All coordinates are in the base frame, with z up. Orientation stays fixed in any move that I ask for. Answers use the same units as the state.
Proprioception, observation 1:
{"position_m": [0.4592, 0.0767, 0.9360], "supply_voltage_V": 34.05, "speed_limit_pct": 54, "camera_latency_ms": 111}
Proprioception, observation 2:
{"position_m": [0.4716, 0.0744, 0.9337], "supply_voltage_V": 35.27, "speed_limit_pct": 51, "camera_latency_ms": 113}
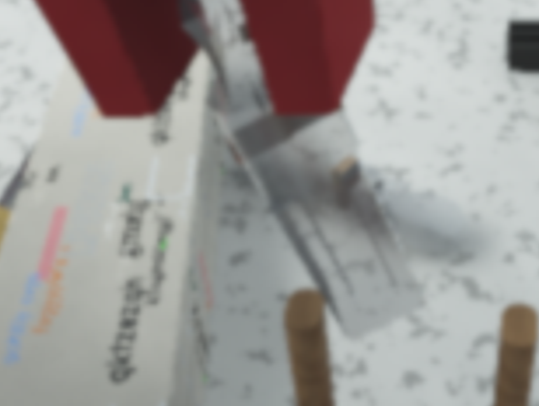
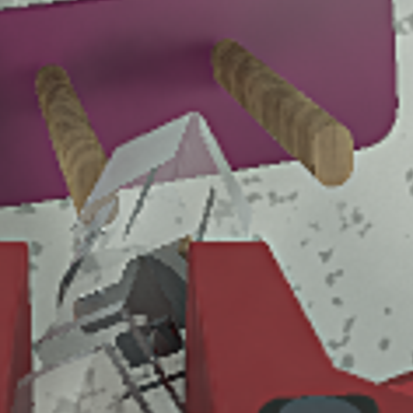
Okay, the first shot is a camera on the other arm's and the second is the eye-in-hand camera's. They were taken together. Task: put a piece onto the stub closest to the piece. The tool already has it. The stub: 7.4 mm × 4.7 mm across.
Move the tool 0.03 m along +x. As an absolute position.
[0.5016, 0.0744, 0.9337]
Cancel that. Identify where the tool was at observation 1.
[0.4592, 0.0767, 0.9360]
